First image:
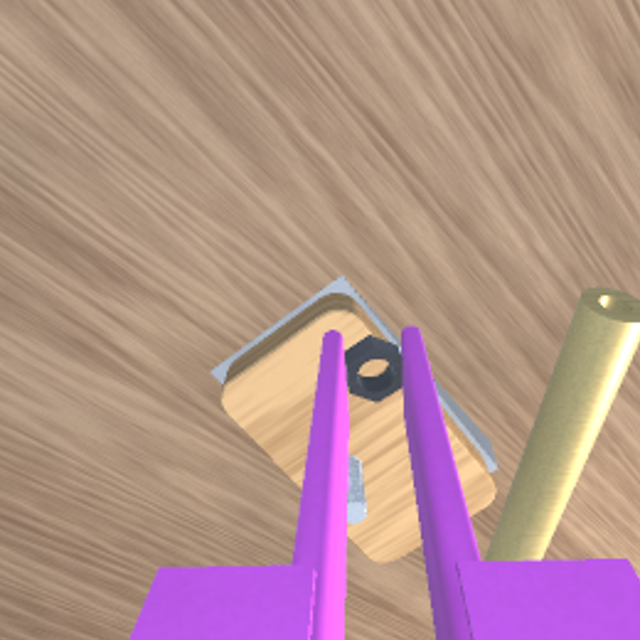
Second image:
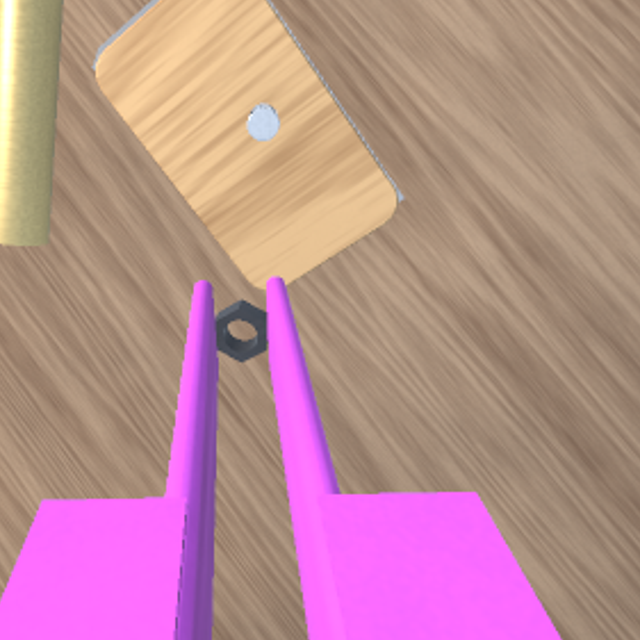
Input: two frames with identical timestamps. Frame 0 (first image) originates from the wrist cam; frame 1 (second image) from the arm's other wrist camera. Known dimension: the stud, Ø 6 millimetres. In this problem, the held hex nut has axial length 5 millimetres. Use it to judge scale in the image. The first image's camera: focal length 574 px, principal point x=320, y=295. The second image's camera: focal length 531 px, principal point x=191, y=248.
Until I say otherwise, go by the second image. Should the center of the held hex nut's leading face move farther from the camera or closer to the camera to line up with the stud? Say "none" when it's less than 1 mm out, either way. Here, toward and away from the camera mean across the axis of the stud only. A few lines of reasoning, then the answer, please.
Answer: The second image: leading end at x=243, y=325, stud at x=263, y=125
The first image: leading end at x=370, y=361, stud at x=353, y=513
Let g be the gap along the axis, d the offset away from the second image's camera, and s the offset to the right in the second image
s ≈ -1.2 mm
In the second image it looks 38.0 mm out along the axis: 0.09 g + 0.99 d + 0.07 s = 38.0
In the first image it looks -25.2 mm out along the axis: 0.67 g - 0.74 d - 0.08 s = -25.2
Solving: g = 4.3 mm, d = 38.1 mm
=> closer

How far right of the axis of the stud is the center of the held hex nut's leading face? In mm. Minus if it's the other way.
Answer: -1.2
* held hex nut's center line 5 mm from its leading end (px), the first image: x=376, y=375
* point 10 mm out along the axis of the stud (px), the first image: x=356, y=550
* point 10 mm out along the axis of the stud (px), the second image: x=263, y=130
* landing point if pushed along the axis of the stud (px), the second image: x=244, y=315
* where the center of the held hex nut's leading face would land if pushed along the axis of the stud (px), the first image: x=368, y=350
